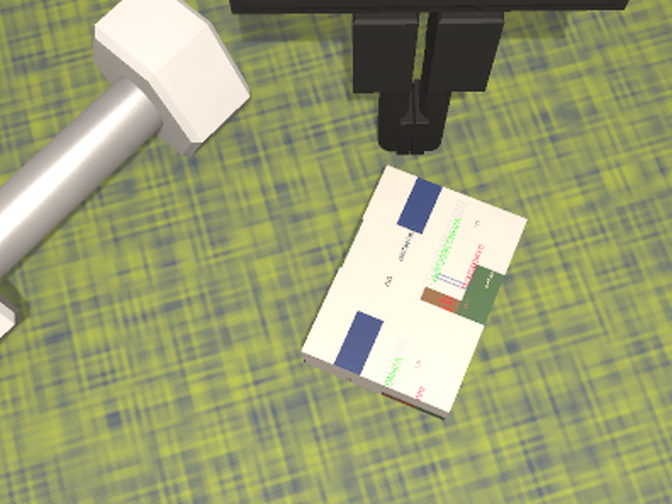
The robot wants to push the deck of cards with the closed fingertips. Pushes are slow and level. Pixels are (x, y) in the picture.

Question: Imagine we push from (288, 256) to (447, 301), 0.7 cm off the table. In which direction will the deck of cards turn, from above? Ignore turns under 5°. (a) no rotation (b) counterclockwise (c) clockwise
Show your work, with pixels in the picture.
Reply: In the picture, it goes mostly right.
The center of mass is at (415, 291).
The push's line passes through the center of mass.
Pushing right, through the center of mass, slides it with almost no turn.
Answer: a
